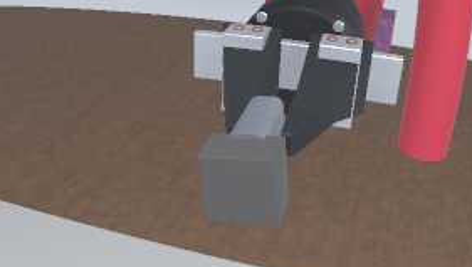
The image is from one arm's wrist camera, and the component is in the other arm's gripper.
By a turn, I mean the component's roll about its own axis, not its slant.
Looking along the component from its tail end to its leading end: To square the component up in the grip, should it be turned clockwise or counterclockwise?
counterclockwise
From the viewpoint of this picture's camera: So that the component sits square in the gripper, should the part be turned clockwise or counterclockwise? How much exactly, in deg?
7° clockwise
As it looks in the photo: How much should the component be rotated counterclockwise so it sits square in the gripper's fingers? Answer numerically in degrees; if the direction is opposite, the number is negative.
-7
